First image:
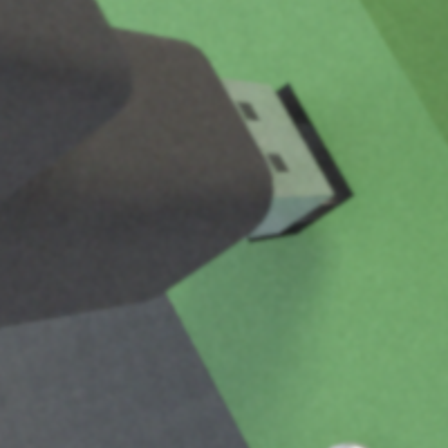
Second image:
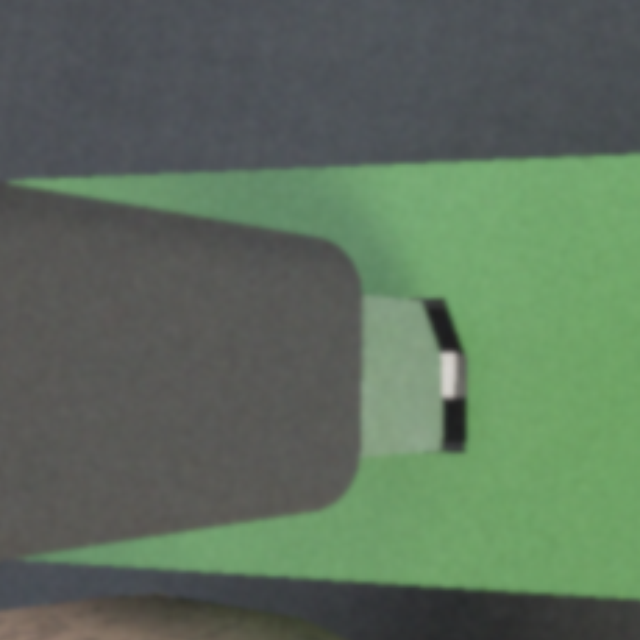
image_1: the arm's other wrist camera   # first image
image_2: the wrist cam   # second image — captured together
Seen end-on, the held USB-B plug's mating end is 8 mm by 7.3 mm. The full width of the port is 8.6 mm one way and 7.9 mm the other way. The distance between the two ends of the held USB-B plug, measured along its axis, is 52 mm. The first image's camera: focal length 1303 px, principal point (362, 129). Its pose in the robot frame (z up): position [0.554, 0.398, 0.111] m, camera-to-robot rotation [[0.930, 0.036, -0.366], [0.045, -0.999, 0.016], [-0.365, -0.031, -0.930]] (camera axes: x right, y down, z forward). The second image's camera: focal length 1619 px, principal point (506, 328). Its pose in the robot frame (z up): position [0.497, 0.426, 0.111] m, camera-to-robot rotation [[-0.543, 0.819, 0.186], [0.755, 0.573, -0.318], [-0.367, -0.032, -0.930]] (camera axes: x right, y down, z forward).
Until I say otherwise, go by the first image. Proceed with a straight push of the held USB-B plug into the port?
Yes. It's lined up and straight, so guide it straight in.
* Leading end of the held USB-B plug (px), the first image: (258, 171)
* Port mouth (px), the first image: (273, 171)
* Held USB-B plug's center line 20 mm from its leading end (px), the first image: (75, 170)
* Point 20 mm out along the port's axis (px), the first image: (100, 170)
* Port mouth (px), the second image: (391, 374)
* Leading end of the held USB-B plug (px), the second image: (371, 374)
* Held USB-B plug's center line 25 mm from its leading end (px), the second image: (60, 371)
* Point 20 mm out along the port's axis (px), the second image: (174, 372)
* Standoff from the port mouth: 0.0023 m
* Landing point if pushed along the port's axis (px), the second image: (391, 374)
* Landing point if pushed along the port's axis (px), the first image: (273, 171)
